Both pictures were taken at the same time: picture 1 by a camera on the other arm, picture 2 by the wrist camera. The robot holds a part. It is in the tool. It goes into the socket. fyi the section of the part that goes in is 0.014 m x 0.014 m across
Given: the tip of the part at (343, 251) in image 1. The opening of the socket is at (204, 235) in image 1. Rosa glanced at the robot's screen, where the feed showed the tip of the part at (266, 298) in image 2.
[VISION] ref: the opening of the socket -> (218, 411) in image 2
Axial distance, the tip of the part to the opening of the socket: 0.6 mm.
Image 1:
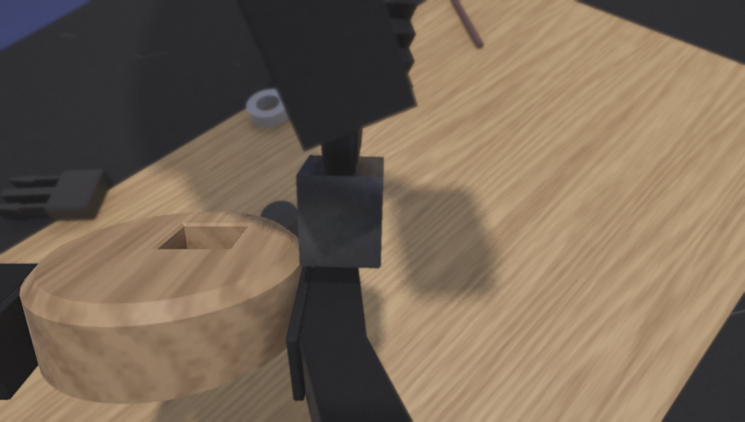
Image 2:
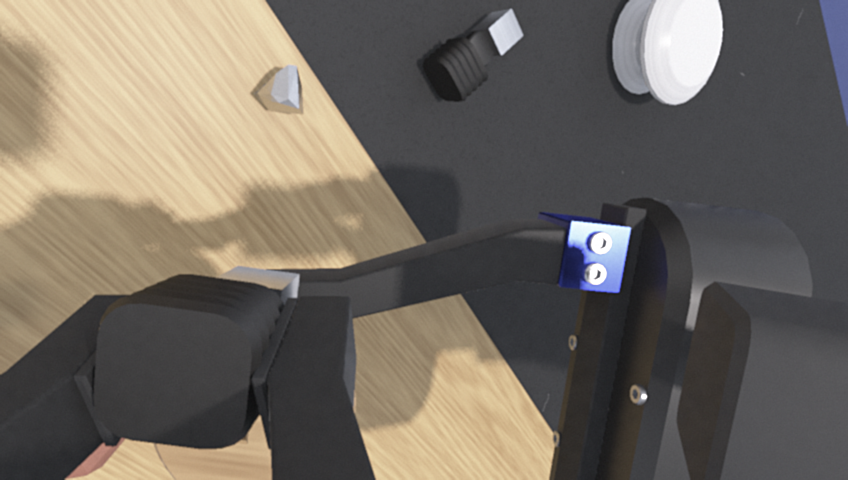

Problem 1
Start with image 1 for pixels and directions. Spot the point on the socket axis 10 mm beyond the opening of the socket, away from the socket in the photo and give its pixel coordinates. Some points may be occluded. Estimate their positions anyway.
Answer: (198, 188)
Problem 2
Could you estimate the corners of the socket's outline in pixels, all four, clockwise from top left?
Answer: (154, 248), (183, 223), (248, 223), (228, 248)
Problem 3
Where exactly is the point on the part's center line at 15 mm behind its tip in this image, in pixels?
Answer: (343, 173)
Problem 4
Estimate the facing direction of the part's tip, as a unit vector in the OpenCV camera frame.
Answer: [-0.02, 0.94, 0.35]
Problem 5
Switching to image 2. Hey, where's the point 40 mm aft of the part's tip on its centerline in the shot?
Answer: (193, 360)
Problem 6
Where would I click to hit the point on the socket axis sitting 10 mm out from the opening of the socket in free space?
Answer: (199, 431)
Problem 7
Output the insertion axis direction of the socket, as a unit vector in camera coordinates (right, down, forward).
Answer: [0.03, -0.16, 0.99]
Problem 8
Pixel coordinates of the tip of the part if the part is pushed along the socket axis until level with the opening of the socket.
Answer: (267, 298)
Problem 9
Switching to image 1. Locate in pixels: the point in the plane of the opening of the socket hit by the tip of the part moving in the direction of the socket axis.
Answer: (343, 253)
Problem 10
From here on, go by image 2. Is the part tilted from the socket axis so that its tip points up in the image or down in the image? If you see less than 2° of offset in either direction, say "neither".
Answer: neither
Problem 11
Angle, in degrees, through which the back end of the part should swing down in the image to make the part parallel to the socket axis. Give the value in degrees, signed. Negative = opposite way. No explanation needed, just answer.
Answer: +1
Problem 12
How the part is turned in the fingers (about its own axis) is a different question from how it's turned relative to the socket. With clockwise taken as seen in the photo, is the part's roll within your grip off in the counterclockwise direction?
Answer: No
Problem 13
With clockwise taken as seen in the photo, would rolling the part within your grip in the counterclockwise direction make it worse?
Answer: No
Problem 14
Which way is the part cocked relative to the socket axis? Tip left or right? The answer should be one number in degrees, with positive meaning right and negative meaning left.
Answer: -2
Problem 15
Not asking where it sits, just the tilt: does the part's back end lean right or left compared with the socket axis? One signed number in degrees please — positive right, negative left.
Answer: +2
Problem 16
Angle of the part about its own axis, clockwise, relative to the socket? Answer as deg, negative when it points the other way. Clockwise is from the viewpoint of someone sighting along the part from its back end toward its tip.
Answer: +1
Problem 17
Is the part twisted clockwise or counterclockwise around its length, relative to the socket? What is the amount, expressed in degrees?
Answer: clockwise, 1°
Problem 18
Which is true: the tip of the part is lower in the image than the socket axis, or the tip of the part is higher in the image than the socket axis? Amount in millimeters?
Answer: higher, 28.1 mm
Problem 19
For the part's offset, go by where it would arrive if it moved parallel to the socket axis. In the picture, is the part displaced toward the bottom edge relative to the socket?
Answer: No
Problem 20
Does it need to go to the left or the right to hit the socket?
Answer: left
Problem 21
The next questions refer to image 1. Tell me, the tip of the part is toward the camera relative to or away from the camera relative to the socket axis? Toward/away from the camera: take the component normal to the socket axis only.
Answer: toward
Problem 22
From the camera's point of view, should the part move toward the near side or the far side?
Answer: Toward the far side.
